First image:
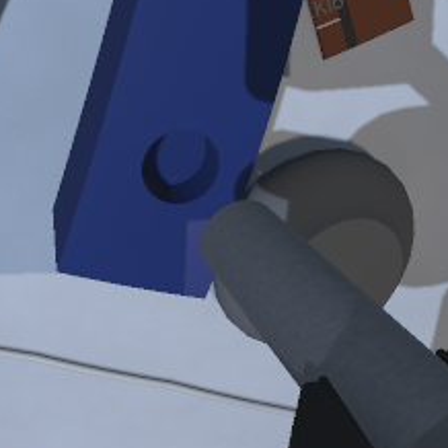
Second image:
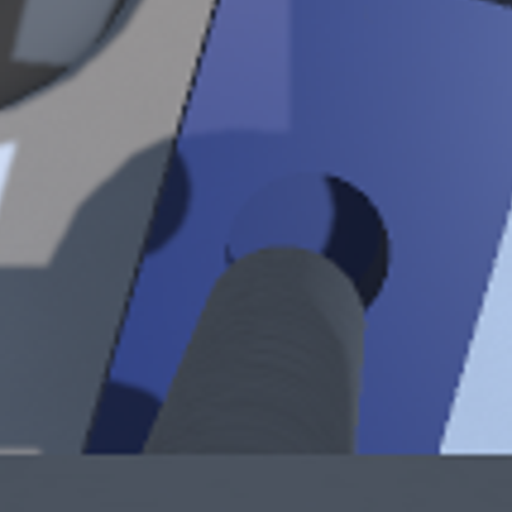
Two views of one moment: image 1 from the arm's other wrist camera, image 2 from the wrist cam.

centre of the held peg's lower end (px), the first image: (239,237)
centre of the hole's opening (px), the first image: (181,167)
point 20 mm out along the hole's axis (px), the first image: (201,198)
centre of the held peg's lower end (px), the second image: (283,327)
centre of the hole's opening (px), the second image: (308,254)
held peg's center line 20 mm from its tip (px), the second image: (267,393)
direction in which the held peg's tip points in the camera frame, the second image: [0.02, 0.00, 1.00]
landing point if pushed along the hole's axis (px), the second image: (276,235)
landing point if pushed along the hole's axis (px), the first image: (195,175)

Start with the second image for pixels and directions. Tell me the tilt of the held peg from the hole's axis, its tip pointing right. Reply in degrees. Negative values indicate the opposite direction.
+5

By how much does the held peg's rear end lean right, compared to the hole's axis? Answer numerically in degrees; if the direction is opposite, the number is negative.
-5

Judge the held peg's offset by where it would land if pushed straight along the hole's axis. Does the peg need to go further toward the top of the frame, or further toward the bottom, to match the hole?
Further toward the bottom

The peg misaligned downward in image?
No

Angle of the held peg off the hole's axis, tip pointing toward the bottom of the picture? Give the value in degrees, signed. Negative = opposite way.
+1

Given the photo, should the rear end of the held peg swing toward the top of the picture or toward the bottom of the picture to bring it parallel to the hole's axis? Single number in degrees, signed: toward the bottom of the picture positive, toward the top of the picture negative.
+1

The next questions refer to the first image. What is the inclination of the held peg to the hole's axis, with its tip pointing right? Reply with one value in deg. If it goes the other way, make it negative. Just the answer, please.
-5
